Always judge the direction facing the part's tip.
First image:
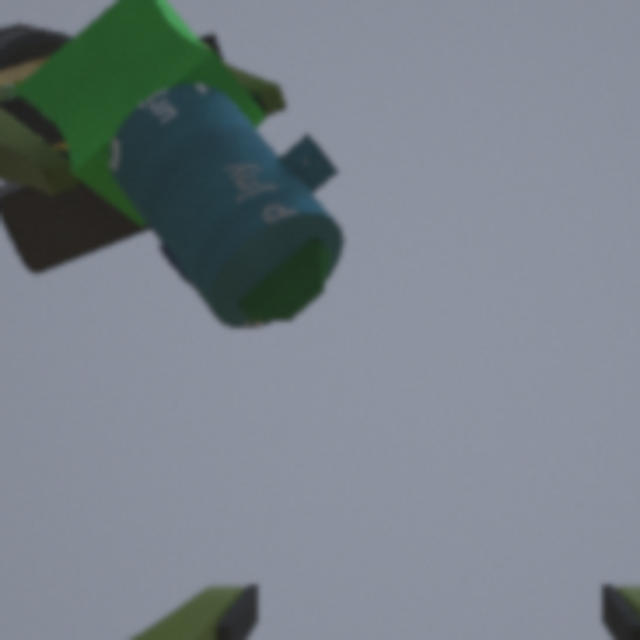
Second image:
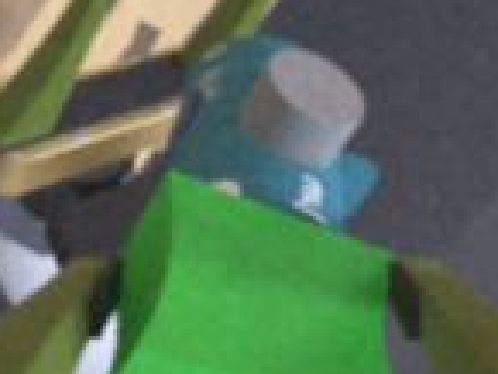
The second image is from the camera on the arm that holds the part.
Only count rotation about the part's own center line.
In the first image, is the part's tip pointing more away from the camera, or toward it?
Toward
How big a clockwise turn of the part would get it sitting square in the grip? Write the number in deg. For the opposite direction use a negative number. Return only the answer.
26
